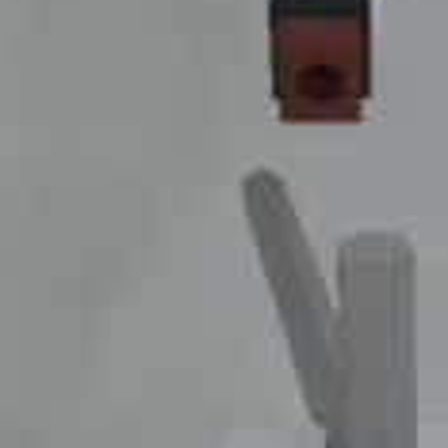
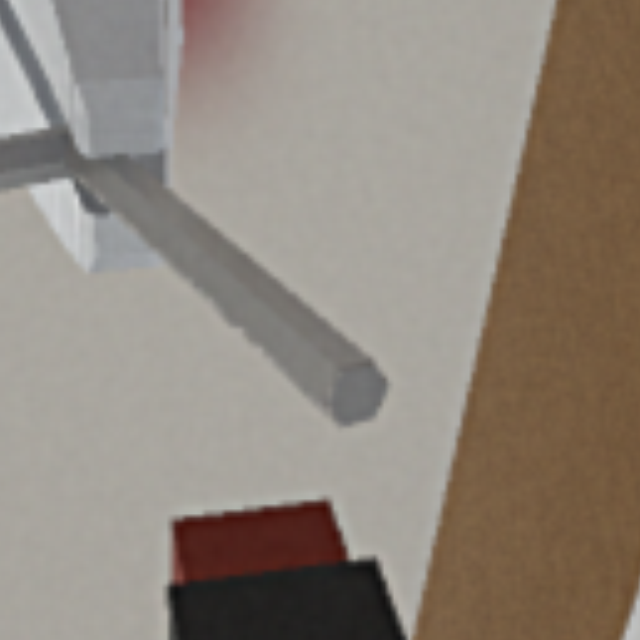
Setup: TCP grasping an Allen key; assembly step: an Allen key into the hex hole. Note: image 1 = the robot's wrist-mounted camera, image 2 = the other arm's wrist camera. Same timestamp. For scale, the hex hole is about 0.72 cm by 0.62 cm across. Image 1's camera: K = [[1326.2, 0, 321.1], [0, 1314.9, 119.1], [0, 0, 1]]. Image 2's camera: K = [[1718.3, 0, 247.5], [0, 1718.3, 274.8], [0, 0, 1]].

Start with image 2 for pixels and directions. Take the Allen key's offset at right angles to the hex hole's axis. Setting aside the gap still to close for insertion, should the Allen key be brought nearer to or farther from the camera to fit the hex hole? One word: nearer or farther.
farther
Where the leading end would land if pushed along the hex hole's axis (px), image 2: [385, 464]
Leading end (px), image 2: [358, 395]
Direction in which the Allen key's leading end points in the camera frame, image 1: [-0.18, -0.34, 0.92]
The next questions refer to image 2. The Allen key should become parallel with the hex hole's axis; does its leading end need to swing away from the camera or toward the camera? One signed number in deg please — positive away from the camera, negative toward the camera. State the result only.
+8
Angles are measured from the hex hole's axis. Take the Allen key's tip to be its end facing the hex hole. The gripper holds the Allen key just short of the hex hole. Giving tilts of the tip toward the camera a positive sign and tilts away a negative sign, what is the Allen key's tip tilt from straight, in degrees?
+8°
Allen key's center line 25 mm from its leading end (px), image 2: [239, 290]
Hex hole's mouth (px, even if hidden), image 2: [249, 559]
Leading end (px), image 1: [261, 188]
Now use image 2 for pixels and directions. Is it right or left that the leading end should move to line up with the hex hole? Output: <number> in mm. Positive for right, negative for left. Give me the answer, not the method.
-12.5
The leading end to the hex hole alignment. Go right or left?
Left
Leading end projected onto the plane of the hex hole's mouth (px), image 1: [264, 151]
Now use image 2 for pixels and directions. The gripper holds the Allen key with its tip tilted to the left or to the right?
The tip is tilted to the right.
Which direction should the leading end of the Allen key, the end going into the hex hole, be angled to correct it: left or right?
left
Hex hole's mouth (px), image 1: [319, 86]
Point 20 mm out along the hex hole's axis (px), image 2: [206, 406]
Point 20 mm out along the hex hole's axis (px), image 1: [318, 169]
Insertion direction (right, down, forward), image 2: [0.19, 0.54, -0.82]
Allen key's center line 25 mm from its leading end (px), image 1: [290, 269]
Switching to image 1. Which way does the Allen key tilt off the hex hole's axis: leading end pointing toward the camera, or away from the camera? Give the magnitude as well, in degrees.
13 degrees away
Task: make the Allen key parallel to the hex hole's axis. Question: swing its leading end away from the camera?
No
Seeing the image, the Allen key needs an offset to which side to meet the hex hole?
The right
